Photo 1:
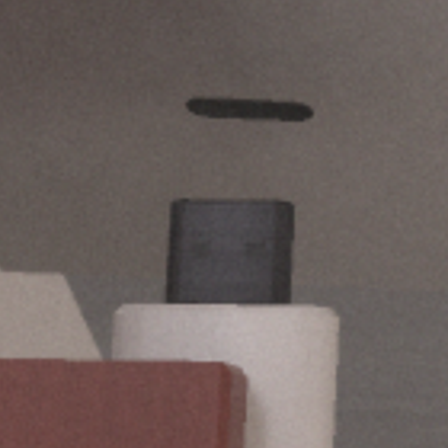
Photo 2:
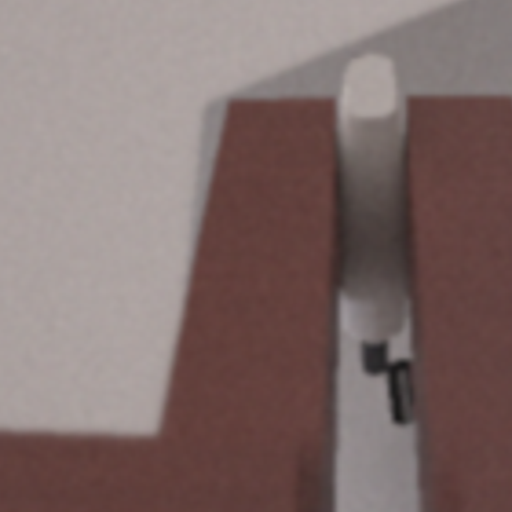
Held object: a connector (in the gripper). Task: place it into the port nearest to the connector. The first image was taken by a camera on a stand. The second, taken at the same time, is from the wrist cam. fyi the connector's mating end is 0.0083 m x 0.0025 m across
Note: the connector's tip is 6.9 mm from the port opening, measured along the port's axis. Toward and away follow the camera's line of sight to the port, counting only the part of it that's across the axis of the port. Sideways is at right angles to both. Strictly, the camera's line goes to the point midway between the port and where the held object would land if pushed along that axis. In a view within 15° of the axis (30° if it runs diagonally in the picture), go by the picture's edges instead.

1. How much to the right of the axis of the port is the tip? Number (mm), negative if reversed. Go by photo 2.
0.0
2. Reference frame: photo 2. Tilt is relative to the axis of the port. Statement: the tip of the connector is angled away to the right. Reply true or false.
false
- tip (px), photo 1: [233, 201]
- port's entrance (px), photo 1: [249, 109]
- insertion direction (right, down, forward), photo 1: [0.05, -0.82, 0.57]
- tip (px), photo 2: [374, 346]
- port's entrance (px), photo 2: [402, 390]
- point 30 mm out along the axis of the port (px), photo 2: [262, 159]
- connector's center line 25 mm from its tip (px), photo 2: [371, 108]
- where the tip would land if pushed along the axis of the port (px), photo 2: [402, 390]
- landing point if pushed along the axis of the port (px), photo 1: [249, 109]
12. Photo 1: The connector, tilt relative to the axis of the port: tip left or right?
left
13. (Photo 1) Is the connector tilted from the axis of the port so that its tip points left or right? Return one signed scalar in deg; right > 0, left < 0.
-7.1
